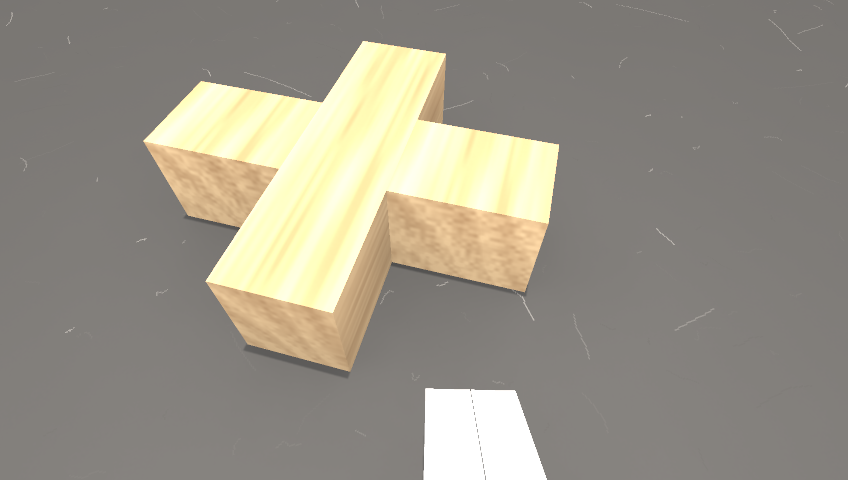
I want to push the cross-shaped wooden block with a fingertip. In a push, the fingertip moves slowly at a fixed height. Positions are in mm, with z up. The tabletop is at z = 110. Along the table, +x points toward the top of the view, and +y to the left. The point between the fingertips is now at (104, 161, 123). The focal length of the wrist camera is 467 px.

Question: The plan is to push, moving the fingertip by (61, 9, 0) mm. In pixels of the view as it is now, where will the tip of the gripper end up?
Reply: (427, 208)

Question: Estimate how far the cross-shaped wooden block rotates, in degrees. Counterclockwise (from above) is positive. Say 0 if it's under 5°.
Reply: 11
